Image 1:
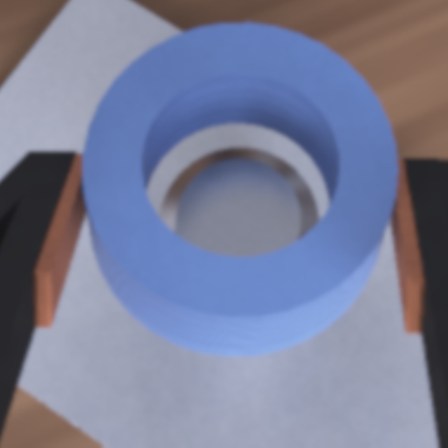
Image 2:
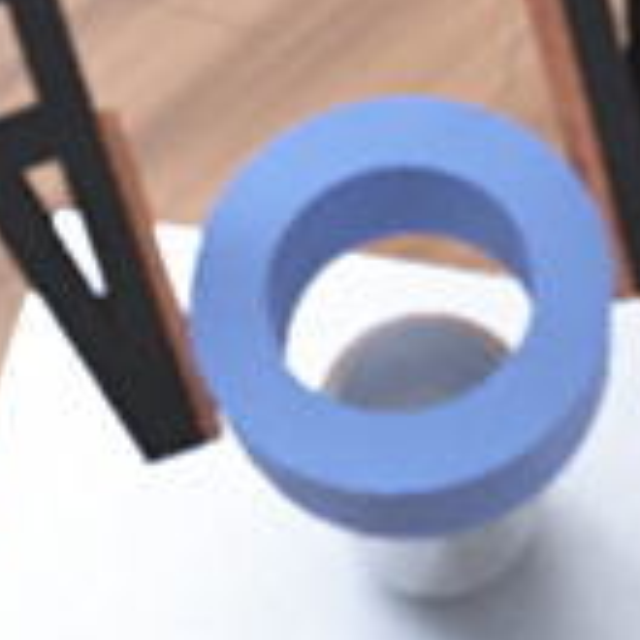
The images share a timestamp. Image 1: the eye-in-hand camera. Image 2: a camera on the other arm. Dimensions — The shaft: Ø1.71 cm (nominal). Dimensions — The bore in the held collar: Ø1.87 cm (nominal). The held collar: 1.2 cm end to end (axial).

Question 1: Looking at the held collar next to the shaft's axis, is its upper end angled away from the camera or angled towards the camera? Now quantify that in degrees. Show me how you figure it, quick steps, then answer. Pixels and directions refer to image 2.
Lower end at (412, 348)
10 mm back along its center line: (400, 295)
If it were straight, that would be at (402, 281)
The difference has a component of 13.1 px towards the camera
At about 12.47 px/mm, that's 13.1 / 12.47 = 1.1 mm
Its upper end leans asin(1.1 / 10) = 6° that way, so its lower end points away from the camera
Answer: towards, 6 degrees
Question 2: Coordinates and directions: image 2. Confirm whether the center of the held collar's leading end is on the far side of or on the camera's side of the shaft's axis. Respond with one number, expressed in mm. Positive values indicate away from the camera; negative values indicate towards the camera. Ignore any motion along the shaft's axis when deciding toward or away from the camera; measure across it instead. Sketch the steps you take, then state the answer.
Image 2: lower end at (412, 348), shaft at (422, 394)
Image 1: lower end at (237, 208), shaft at (238, 219)
Let g be the gap along the axis, d the offset away from image 2's camera, and s the offset to the right in image 2
s ≈ -0.2 mm
In image 2 it looks 3.5 mm out along the axis: 0.45 g + 0.89 d = 3.5
In image 1 it looks 1.1 mm out along the axis: 0.28 g - 0.92 d + 0.28 s = 1.1
Solving: g = 6.4 mm, d = 0.7 mm
Answer: 0.7
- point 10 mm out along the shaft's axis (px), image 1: (236, 190)
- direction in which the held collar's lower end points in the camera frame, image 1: [-0.07, 0.57, 0.82]
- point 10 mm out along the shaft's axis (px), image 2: (412, 332)
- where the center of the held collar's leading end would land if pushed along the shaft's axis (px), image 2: (418, 386)
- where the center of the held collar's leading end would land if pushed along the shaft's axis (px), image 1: (238, 226)
